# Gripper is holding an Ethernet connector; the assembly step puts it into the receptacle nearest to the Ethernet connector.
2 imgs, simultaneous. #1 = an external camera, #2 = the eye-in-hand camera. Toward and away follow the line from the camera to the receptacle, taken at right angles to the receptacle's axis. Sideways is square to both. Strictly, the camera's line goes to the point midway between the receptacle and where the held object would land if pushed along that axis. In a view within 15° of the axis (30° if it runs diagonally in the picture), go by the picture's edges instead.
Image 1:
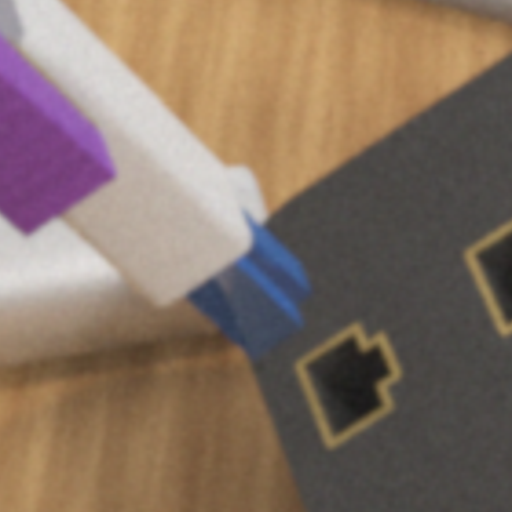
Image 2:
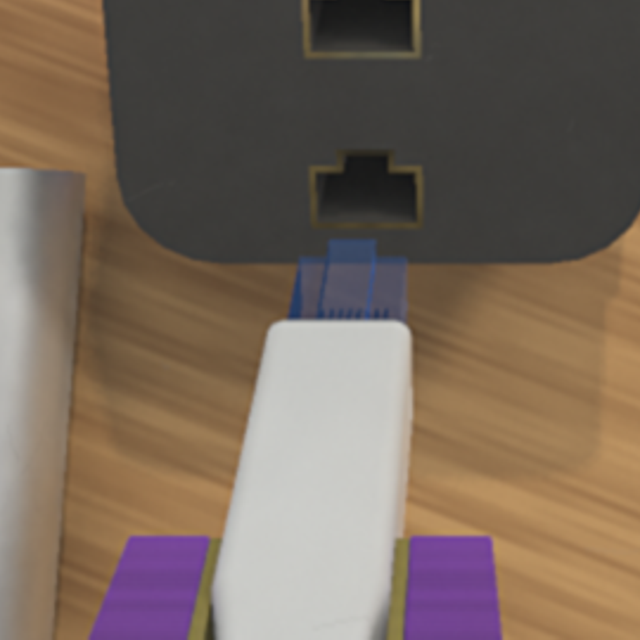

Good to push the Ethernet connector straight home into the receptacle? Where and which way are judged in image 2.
Yes. It's lined up and straight, so guide it straight in.
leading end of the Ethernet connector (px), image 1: (265, 308)
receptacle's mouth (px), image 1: (343, 385)
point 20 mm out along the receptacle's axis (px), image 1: (249, 293)
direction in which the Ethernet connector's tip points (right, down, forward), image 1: [0.49, 0.55, 0.68]
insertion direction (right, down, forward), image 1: [0.48, 0.55, 0.68]
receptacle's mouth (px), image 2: (366, 197)
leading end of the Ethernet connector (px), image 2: (354, 281)
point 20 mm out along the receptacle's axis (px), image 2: (351, 298)
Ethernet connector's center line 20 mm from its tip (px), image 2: (336, 404)
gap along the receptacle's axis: 16.9 mm
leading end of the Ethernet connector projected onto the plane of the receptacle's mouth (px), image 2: (366, 197)
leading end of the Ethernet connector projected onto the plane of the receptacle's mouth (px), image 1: (344, 385)
